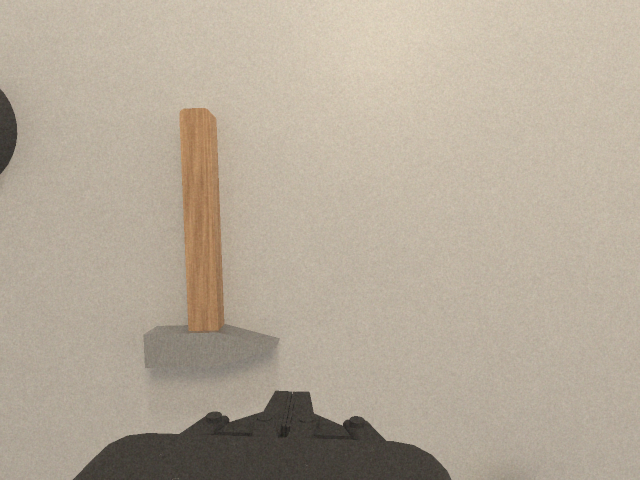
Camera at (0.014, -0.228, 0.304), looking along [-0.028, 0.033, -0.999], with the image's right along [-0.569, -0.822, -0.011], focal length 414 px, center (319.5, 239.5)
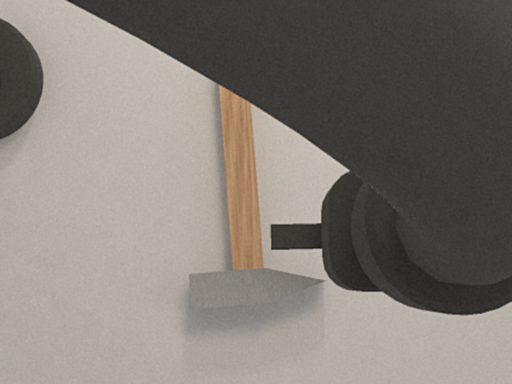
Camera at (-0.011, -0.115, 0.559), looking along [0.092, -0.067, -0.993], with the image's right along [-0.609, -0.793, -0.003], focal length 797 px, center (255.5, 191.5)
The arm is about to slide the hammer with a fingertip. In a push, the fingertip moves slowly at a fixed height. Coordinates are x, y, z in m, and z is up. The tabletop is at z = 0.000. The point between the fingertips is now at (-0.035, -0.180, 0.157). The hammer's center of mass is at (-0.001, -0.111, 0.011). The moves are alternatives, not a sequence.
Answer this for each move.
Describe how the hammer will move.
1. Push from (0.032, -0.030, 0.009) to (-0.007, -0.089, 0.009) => It slides, and turns counterclockwise by about 15° (seen from above).
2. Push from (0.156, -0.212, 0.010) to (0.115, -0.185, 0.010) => It slides along with almost no turn.
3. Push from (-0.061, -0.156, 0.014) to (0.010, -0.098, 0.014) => It slides, and turns counterclockwise by about 10° (seen from above).
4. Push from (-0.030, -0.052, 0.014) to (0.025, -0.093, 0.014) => It slides, and turns clockwise by about 45° (seen from above).
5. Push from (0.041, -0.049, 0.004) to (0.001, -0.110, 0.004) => It slides along with almost no turn.
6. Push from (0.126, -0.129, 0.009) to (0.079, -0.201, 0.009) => It slides, and turns clockwise by about 25° (seen from above).
